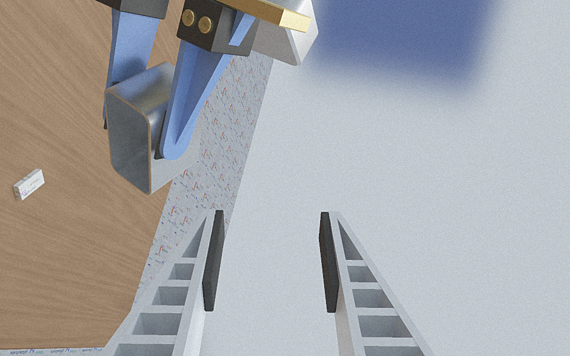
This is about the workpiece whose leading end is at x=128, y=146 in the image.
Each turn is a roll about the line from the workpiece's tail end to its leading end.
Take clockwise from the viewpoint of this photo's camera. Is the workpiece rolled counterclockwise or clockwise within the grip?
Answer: Clockwise
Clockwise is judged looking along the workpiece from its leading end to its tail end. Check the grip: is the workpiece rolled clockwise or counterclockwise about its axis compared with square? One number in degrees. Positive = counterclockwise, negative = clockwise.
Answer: -7.6
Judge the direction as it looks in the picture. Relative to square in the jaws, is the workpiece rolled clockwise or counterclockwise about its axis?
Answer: Clockwise
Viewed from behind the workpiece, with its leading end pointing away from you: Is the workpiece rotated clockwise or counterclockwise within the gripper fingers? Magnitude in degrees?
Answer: Counterclockwise, 7.6°
